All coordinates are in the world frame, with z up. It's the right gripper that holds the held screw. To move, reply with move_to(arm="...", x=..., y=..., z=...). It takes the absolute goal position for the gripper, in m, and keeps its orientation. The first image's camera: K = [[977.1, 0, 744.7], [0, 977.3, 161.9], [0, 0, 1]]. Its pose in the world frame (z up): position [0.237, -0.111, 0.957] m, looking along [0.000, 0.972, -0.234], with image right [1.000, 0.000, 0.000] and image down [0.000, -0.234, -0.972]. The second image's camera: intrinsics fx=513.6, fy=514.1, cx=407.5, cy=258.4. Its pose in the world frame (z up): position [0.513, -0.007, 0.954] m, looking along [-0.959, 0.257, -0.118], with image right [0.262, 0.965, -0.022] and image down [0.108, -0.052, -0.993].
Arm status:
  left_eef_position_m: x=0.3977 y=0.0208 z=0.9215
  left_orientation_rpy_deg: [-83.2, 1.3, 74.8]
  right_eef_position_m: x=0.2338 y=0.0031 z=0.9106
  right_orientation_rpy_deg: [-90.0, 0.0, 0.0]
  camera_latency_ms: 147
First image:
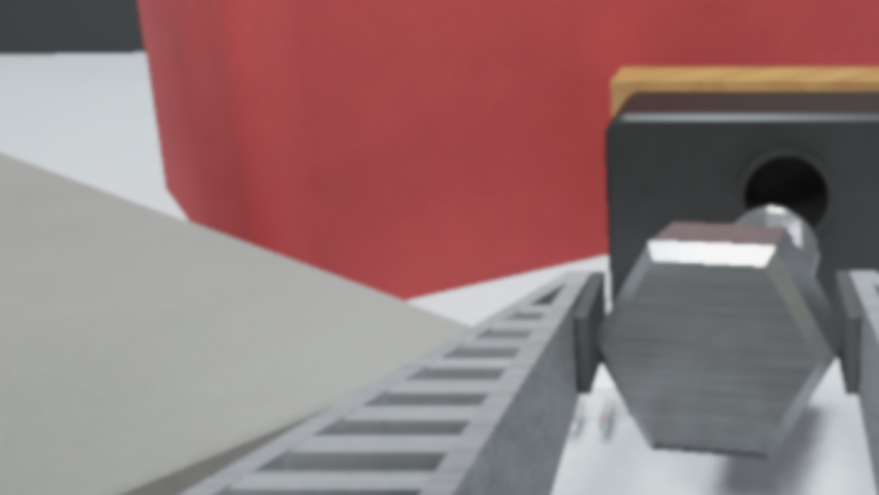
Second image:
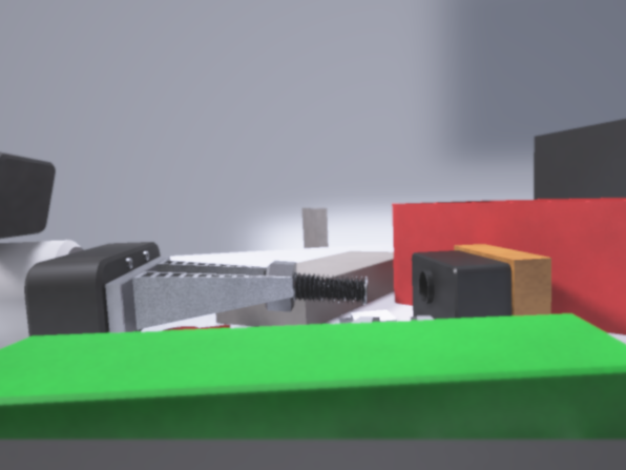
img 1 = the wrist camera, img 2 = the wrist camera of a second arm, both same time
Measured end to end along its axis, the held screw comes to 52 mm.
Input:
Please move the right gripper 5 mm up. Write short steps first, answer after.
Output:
Now at x=0.2338 y=0.0031 z=0.9106
Move by x=0.0000 y=0.0000 z=0.0050
x: 0.2338 + 0.0000 = 0.2338
y: 0.0031 + 0.0000 = 0.0031
z: 0.9106 + 0.0050 = 0.9156
Answer: move_to(arm="right", x=0.2338, y=0.0031, z=0.9156)
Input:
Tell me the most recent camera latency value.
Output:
147 ms
